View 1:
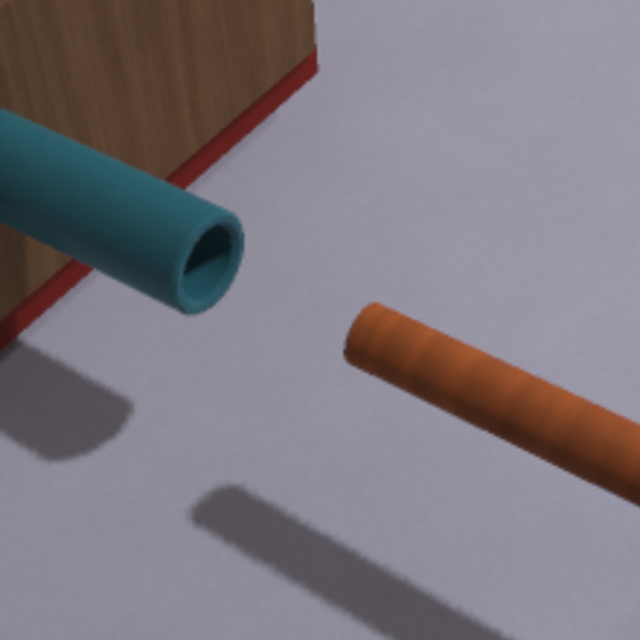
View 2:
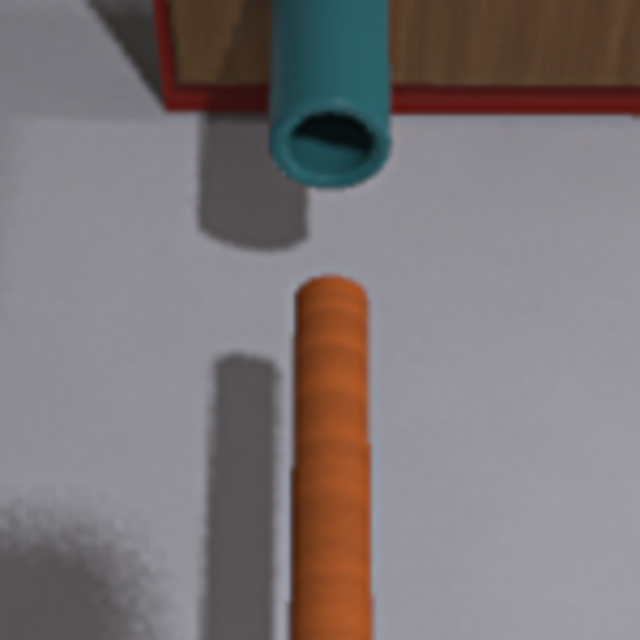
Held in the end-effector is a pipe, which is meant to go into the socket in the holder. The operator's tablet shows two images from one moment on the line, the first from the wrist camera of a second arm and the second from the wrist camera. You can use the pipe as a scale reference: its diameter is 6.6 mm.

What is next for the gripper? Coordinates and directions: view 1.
It's lined up and straight, so slide it straight in.
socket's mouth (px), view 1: (211, 265)
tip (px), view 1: (363, 333)
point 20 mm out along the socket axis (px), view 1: (370, 340)
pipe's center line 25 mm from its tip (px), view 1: (593, 443)
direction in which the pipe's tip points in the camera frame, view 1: [-0.80, -0.42, 0.43]
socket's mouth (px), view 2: (330, 148)
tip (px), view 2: (331, 300)
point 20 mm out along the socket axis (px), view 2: (330, 311)
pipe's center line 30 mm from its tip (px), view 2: (330, 591)
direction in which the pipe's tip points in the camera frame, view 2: [-0.02, -0.86, 0.51]
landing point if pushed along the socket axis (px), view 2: (330, 144)
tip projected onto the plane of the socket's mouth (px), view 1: (211, 261)
